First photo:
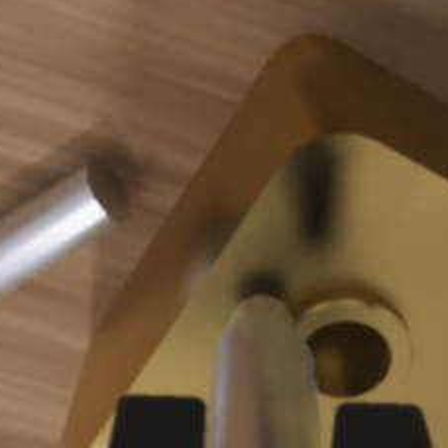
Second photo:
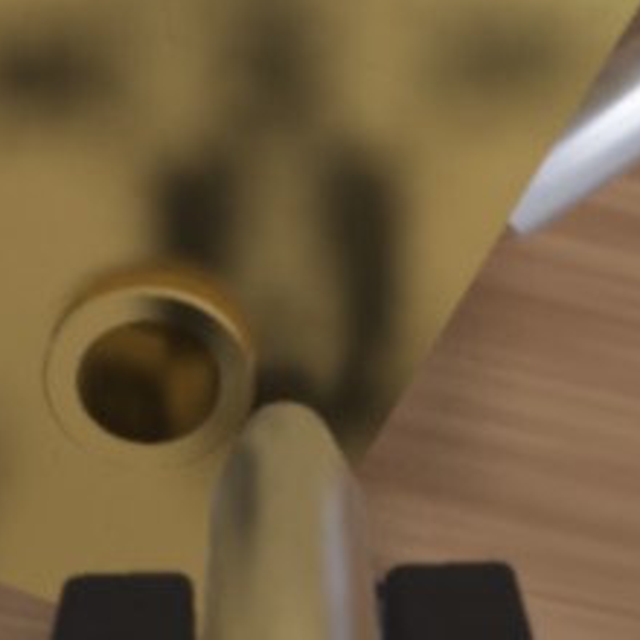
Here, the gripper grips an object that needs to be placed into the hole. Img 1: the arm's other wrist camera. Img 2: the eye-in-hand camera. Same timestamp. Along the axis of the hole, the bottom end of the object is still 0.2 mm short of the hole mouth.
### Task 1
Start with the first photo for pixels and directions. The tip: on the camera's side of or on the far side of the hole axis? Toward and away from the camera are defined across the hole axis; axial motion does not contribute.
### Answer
camera's side

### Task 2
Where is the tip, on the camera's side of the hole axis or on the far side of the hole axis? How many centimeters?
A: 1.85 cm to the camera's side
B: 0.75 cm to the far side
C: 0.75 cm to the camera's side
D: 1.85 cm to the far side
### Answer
C

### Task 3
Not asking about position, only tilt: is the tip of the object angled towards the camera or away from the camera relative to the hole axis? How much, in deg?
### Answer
0°
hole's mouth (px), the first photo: (344, 360)
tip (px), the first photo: (260, 319)
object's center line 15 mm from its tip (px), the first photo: (264, 430)
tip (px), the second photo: (284, 439)
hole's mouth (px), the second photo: (148, 383)
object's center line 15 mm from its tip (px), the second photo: (289, 601)
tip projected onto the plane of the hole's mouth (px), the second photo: (284, 438)
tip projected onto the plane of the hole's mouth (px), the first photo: (260, 319)
